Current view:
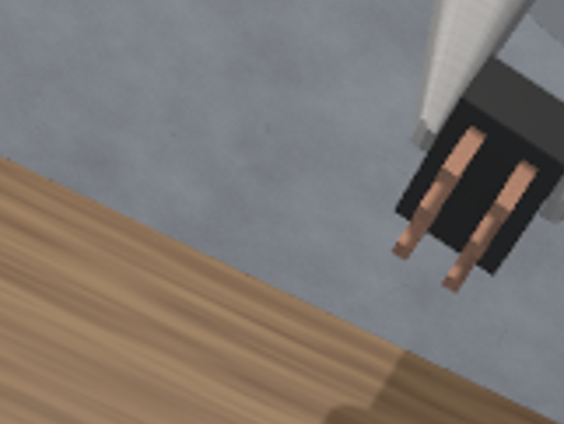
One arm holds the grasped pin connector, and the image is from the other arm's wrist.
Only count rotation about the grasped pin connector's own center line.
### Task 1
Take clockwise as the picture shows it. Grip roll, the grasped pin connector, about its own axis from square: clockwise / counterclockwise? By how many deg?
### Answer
5° clockwise

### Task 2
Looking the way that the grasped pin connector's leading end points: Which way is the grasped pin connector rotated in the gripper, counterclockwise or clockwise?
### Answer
Counterclockwise

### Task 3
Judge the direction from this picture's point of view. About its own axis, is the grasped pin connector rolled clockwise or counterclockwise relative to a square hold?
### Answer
Clockwise
